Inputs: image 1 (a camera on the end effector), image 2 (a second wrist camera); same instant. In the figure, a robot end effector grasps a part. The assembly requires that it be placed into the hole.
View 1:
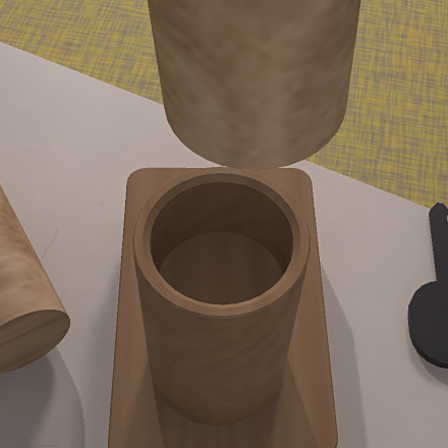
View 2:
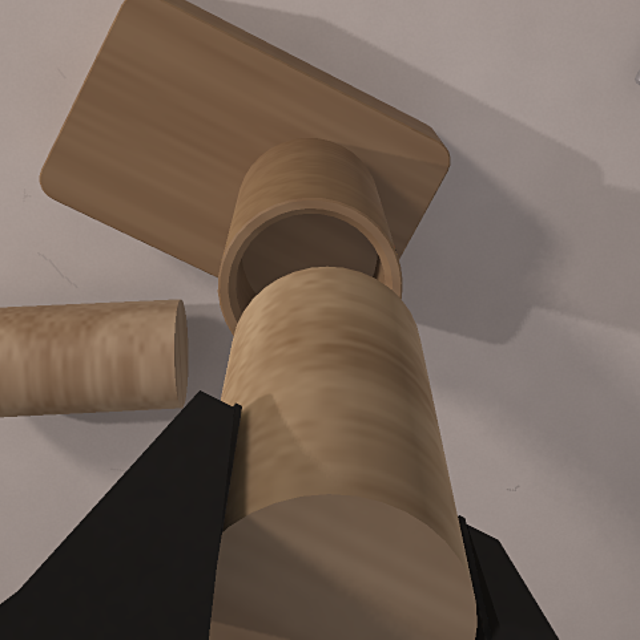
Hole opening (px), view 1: (222, 236)
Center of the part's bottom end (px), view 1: (255, 96)
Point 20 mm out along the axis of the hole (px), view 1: (224, 176)
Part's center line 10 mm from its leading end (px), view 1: (255, 50)
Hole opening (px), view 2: (310, 287)
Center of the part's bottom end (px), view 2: (326, 355)
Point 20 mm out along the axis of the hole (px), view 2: (311, 327)
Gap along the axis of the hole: 41 mm
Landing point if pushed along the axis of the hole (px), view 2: (321, 268)
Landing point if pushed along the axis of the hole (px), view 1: (244, 236)
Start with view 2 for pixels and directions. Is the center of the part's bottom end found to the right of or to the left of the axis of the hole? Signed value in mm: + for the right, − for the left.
2
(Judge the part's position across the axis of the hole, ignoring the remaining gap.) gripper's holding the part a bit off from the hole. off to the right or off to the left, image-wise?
to the right
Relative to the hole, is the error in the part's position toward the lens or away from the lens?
Toward the lens
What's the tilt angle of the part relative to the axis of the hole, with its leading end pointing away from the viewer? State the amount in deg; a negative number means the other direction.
-3
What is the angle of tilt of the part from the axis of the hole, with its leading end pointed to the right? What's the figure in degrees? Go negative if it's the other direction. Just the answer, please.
1
